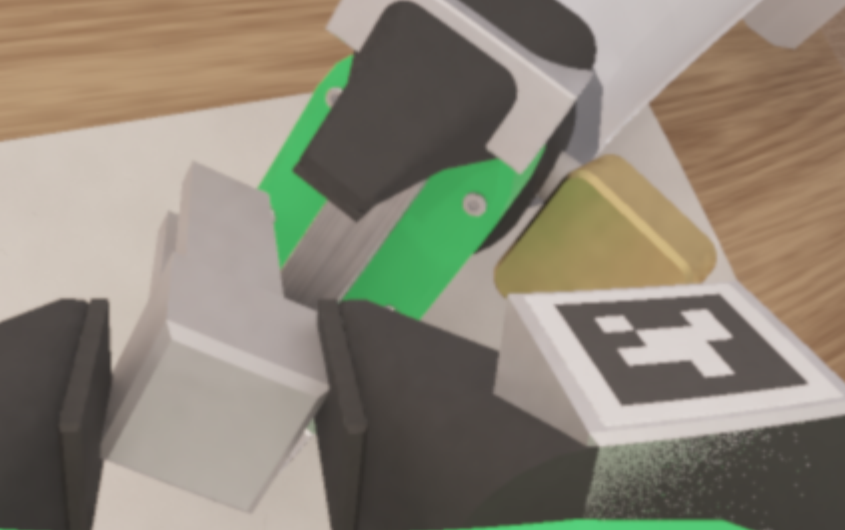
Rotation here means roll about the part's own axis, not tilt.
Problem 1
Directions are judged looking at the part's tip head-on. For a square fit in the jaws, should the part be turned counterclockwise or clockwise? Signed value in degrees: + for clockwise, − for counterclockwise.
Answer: 25
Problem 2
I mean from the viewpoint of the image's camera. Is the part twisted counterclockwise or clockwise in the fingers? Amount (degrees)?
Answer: clockwise, 25 degrees
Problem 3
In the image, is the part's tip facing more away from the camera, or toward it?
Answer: away
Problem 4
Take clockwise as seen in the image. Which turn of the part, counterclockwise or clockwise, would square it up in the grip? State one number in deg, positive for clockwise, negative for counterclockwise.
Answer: -25
